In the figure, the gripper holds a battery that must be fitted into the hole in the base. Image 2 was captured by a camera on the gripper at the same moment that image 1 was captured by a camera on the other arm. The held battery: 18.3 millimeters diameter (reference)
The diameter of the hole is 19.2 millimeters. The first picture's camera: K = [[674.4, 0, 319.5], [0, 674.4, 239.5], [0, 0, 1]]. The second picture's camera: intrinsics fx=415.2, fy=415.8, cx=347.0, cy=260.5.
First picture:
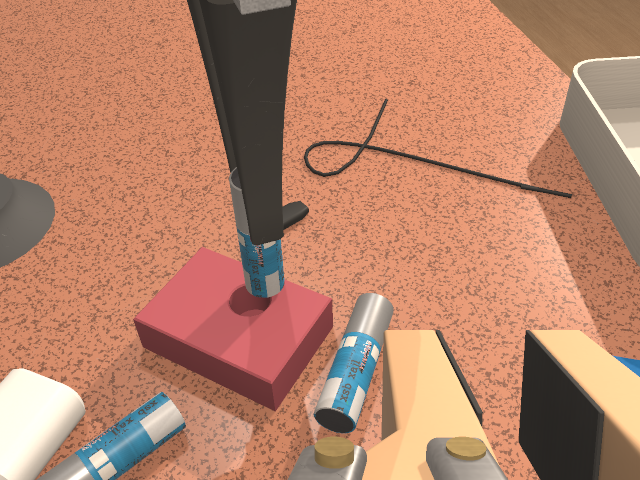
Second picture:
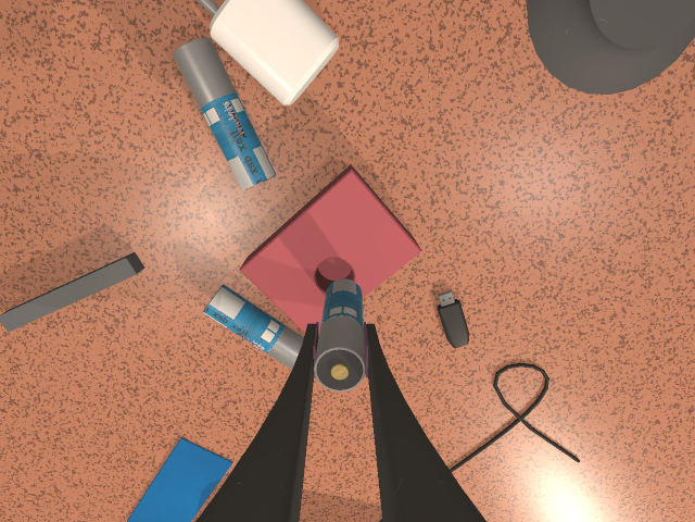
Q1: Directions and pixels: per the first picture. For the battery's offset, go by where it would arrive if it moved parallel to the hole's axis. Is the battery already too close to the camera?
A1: No
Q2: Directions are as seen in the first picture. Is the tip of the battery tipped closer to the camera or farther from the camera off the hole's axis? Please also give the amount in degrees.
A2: 2° farther
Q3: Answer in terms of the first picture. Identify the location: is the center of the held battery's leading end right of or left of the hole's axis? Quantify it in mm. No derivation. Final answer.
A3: 8.1 mm right
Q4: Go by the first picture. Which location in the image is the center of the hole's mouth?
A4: (249, 299)
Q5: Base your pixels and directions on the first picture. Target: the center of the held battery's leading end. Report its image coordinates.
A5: (265, 283)
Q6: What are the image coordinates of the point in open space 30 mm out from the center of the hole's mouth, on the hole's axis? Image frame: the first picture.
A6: (242, 253)
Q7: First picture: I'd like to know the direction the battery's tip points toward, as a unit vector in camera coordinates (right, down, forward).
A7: [0.02, 0.70, 0.71]
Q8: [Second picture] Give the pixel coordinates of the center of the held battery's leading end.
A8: (344, 295)
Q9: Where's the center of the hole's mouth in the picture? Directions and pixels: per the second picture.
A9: (334, 276)
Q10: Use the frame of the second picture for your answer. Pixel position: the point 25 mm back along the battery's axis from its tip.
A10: (342, 318)
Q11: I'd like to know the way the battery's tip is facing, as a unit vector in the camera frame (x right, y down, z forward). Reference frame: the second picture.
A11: [0.02, -0.33, 0.94]
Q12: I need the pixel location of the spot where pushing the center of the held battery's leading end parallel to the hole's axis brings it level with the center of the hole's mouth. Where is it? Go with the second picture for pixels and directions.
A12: (344, 293)
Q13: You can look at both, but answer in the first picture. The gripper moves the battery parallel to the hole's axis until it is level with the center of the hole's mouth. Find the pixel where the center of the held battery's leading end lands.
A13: (265, 286)
